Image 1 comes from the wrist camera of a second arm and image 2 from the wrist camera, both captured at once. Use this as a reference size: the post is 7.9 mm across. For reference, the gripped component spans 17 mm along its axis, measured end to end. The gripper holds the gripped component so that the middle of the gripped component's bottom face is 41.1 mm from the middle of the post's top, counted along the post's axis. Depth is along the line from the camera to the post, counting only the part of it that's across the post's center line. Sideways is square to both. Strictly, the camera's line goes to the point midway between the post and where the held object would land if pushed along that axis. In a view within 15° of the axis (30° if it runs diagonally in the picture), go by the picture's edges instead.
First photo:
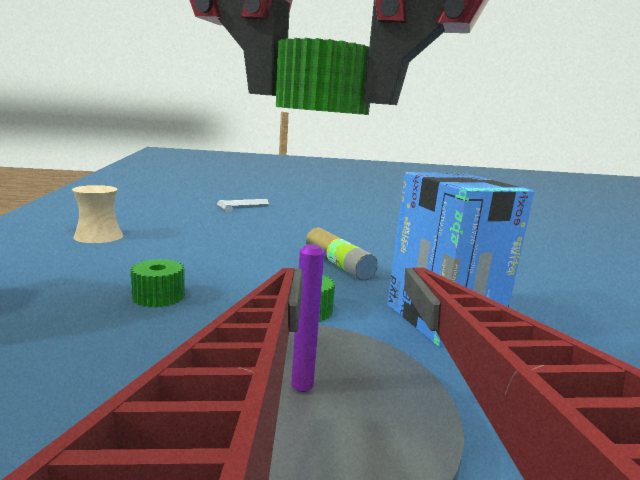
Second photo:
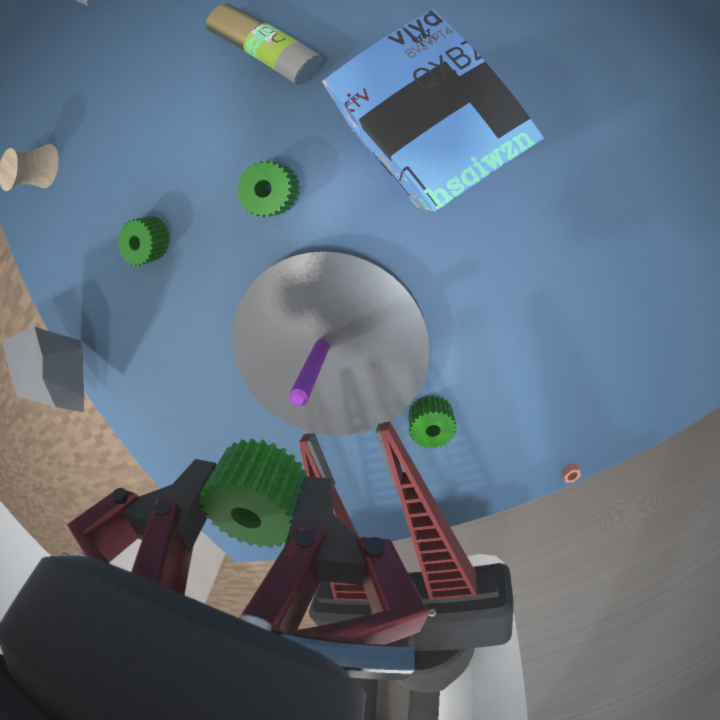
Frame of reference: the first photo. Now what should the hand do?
It's lined up and straight, so guide it straight on.
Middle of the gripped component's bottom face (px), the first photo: [322, 111]
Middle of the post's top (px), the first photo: [312, 246]
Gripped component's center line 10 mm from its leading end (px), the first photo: [325, 74]
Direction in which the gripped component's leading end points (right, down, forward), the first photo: [-0.08, 0.95, 0.30]
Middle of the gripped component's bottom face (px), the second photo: [264, 474]
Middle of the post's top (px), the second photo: [297, 399]
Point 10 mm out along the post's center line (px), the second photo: [290, 414]
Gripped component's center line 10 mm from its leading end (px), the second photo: [254, 498]
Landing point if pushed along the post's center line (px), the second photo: [297, 400]
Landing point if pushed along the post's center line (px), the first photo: [312, 246]
